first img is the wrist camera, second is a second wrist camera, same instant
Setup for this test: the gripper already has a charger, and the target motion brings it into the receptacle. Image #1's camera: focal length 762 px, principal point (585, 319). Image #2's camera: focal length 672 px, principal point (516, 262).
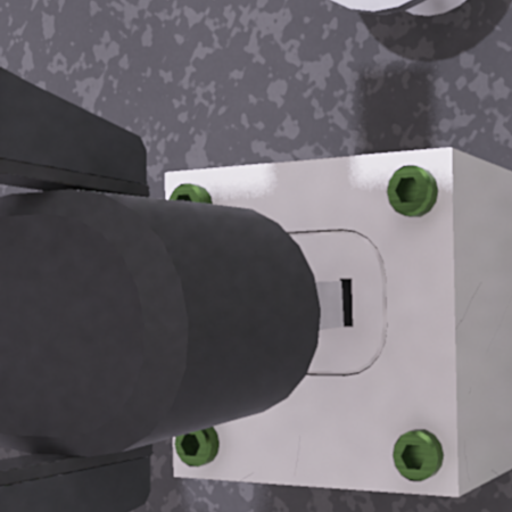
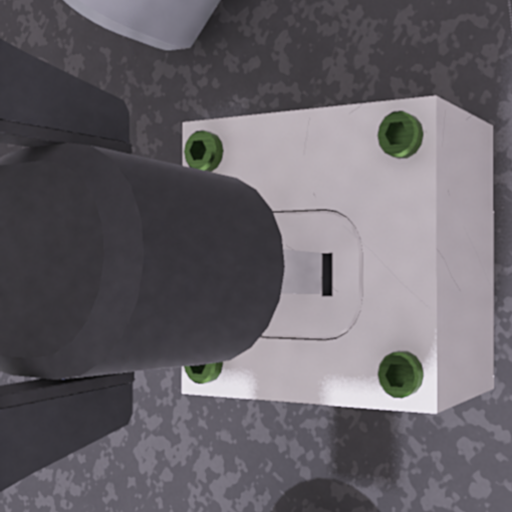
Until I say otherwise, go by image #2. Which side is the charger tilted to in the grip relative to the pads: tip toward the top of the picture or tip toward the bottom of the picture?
down
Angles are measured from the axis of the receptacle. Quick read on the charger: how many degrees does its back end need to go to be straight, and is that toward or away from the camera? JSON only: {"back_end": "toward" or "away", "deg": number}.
{"back_end": "toward", "deg": 2.6}
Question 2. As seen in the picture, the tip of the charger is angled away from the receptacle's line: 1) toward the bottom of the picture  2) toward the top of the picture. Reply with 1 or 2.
1
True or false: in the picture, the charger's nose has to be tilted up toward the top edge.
True
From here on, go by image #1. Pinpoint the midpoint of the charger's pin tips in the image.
(299, 304)
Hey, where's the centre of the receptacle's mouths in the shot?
(308, 303)
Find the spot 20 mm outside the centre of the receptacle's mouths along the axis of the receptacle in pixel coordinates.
(196, 304)
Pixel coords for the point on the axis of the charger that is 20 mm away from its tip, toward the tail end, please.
(190, 313)
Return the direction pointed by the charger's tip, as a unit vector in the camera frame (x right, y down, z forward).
[0.27, -0.07, 0.96]
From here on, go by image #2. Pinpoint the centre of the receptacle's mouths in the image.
(293, 274)
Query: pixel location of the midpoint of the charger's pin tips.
(286, 273)
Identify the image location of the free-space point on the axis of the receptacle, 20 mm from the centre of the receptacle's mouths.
(193, 275)
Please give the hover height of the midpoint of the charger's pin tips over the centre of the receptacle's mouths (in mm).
2
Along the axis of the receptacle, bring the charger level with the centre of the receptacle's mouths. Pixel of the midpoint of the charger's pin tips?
(293, 273)
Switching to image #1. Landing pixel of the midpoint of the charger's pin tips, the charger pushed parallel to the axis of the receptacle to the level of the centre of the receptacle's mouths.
(308, 304)
